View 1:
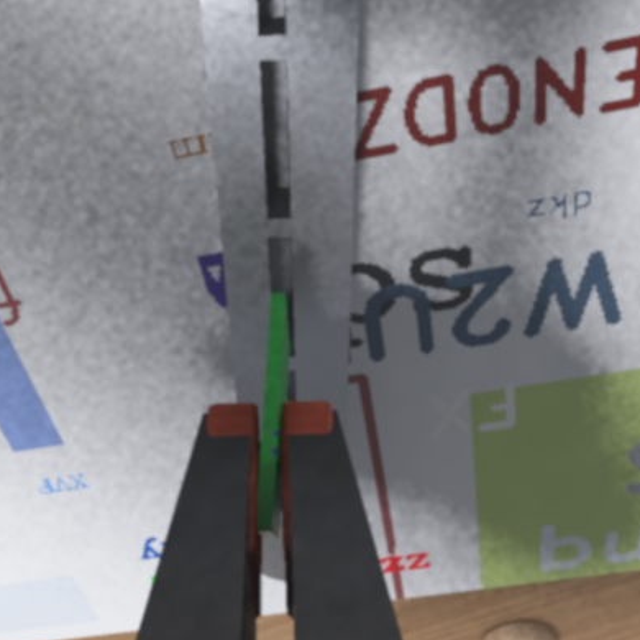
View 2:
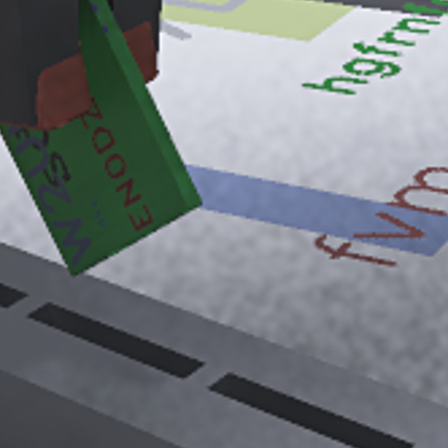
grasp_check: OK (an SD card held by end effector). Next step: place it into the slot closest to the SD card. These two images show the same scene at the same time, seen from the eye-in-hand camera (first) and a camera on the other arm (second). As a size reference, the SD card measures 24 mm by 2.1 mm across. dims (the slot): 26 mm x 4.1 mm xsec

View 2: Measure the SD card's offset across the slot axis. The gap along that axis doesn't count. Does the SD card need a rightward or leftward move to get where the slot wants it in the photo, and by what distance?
Leftward, 4 mm
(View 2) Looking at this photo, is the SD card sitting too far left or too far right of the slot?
It's sitting too far right.
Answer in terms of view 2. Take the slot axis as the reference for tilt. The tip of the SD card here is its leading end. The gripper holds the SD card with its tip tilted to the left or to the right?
The tip is tilted to the right.
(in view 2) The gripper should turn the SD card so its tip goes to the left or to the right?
So the tip goes to the left.
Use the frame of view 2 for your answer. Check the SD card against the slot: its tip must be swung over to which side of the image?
Left
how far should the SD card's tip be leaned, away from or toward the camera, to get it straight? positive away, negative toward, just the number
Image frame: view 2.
+30°
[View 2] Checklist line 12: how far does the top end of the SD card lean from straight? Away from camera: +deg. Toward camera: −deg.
30°
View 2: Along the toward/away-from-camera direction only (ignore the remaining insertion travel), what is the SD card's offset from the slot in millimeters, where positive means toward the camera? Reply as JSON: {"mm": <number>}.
{"mm": 4}
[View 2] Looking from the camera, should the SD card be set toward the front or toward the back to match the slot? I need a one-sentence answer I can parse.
It should be set toward the back.
